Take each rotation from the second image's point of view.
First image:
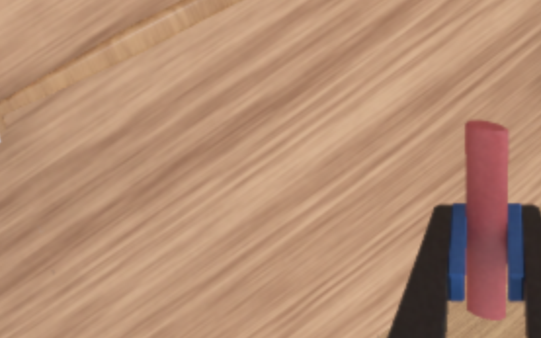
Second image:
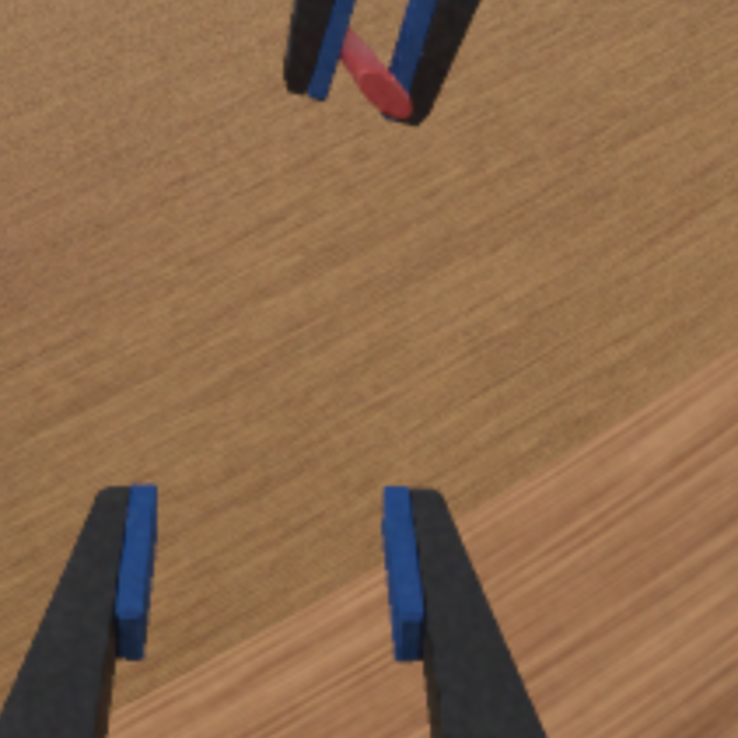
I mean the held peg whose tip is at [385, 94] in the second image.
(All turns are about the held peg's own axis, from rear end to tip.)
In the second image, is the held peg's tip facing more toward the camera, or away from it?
toward
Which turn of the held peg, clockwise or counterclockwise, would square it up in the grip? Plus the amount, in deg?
24.9 deg counterclockwise
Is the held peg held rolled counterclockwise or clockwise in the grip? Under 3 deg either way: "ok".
clockwise
